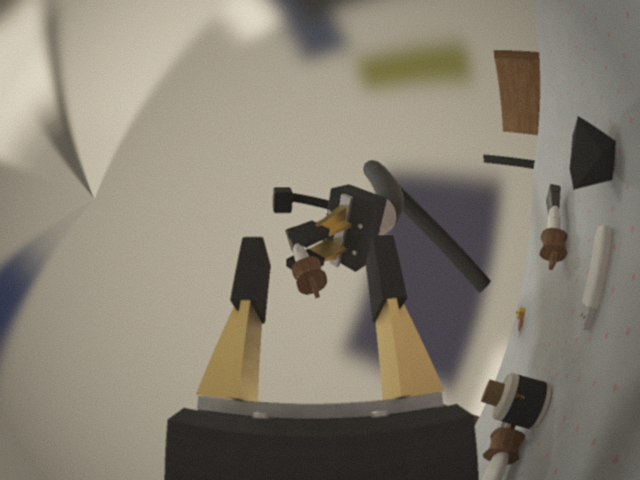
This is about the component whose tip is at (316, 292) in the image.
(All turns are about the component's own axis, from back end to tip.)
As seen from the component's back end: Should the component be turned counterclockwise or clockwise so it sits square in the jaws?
Counterclockwise
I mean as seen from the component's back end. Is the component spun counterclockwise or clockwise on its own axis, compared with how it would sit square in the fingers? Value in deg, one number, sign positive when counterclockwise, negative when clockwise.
-18.7
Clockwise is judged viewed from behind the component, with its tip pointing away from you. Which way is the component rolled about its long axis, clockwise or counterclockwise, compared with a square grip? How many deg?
Clockwise, 18.7 deg
